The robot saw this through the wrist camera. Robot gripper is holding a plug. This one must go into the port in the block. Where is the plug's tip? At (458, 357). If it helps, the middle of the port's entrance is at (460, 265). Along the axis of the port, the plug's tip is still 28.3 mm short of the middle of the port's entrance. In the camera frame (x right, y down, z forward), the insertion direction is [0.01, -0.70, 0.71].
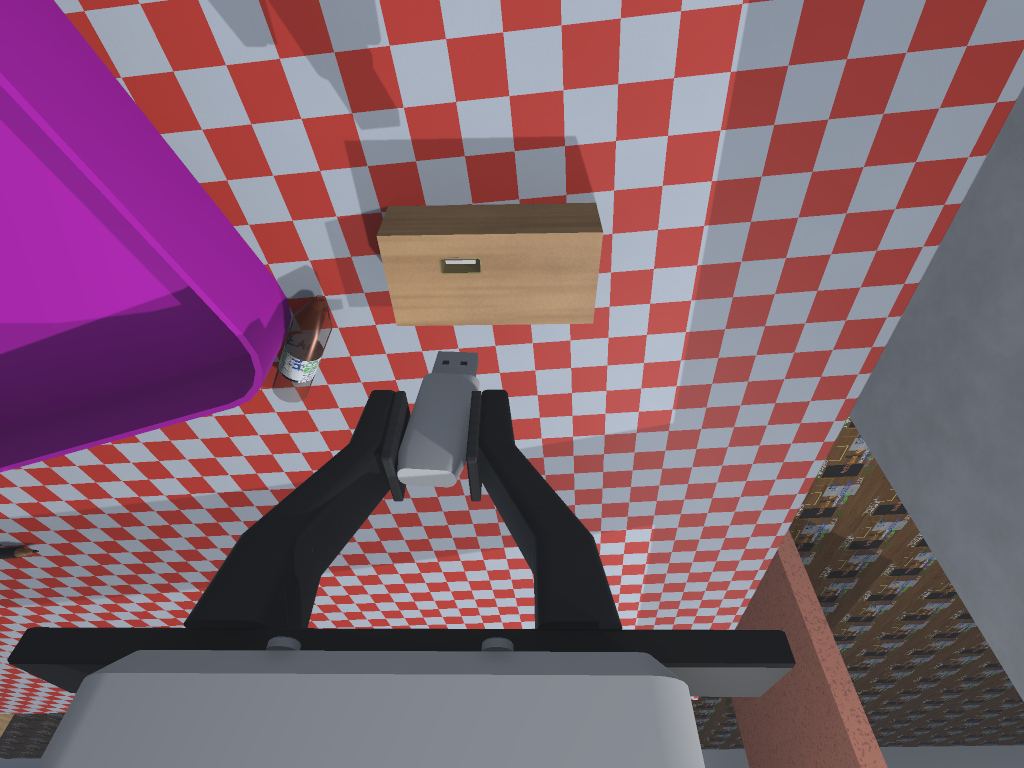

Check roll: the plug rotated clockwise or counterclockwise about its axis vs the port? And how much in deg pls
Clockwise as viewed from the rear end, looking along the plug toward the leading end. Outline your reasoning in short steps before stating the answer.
Across its leading end, its midline runs from (438, 356) to (478, 358)
Matched to the port, that would run from (438, 356) to (478, 358)
So it's rolled about 0°
Answer: 0 deg

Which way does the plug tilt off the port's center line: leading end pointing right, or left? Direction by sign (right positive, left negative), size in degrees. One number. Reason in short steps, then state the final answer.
Leading end at (458, 357)
30 mm back along its center line: (440, 427)
If it were straight, that would be at (449, 434)
The difference has a component of 10.0 px left
At about 3.9 px/mm, that's 10.0 / 3.9 = 2.6 mm
Its rear end leans asin(2.6 / 30) = 5° that way, so its leading end points right
Answer: 5

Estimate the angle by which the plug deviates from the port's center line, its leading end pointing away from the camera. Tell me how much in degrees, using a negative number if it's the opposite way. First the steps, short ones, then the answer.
If it were straight, the plug would be seen about 42° from end-on
It's seen about 38° from end-on
Its rear end leans 42 - 38 = 4° towards the camera, so its leading end points away from the camera
Answer: 4

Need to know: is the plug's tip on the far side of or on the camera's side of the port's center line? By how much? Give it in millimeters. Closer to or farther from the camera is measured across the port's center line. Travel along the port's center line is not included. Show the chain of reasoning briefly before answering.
Leading end at (458, 357), port at (460, 265)
Gap along the axis ≈ 28.3 mm
Pushed straight in, it lands at (465, 302)
Its miss has a component of 35.0 px away from the camera
Scale that way ≈ 2.54 px/mm
Offset = 35.0 / 2.54 = 13.8 mm
Answer: far side, 13.8 mm

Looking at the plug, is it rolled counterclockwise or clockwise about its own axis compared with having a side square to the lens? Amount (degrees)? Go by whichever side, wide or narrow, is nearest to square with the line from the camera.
counterclockwise, 16 deg

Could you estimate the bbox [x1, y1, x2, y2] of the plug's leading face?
[438, 350, 478, 364]

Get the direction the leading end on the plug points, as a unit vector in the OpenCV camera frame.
[0.08, -0.64, 0.77]
